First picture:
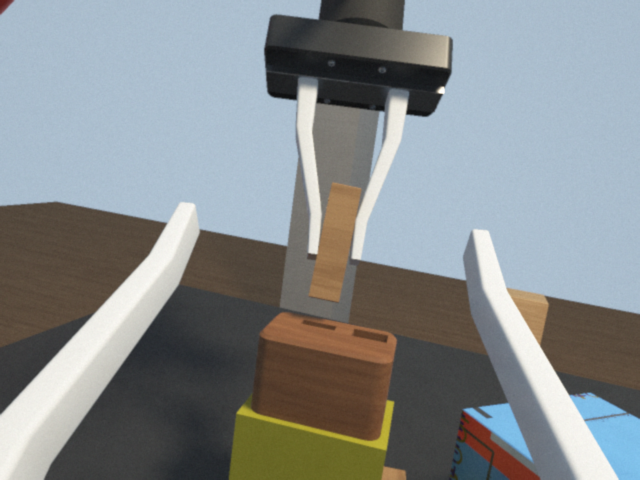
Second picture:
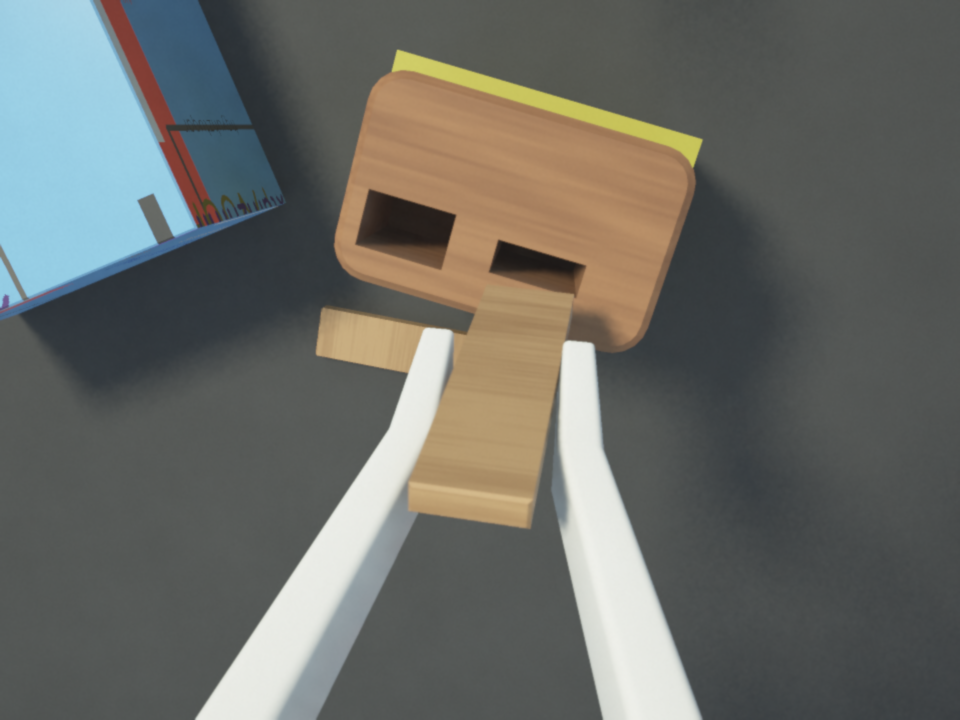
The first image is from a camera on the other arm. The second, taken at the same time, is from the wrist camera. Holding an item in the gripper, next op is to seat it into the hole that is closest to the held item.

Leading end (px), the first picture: [323, 299]
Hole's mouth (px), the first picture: [318, 325]
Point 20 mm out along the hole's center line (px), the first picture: [323, 293]
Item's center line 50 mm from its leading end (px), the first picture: [339, 220]
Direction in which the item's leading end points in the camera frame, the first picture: [-0.20, 0.97, -0.10]
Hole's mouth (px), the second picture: [537, 268]
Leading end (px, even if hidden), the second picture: [529, 299]
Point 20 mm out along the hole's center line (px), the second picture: [535, 283]
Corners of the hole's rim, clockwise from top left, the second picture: [498, 239], [586, 265], [576, 298], [488, 272]
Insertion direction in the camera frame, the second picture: [0.09, -0.25, 0.96]
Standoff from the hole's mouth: 1.49 cm
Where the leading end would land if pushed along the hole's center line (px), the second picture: [531, 288]
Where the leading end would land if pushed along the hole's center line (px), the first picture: [320, 322]
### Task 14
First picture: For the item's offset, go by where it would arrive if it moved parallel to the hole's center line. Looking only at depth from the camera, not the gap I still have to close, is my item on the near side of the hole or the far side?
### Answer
It's on the far side.
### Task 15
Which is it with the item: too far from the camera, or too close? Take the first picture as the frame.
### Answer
Too far from the camera, 4.6 mm.
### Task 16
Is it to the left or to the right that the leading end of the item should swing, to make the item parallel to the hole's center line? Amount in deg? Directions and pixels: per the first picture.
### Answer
Right, 3.6°
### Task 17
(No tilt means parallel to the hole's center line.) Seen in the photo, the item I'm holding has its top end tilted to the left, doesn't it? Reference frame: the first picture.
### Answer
No
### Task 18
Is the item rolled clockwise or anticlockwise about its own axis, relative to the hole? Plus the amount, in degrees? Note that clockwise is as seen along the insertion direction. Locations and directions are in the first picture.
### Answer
Anticlockwise, 11.5°
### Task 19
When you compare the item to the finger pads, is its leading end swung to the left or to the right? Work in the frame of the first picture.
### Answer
Left
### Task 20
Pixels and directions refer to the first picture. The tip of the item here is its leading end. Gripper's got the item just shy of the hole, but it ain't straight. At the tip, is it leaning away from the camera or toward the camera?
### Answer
Toward
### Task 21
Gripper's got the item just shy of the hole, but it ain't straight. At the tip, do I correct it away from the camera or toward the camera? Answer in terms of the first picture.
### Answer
Away
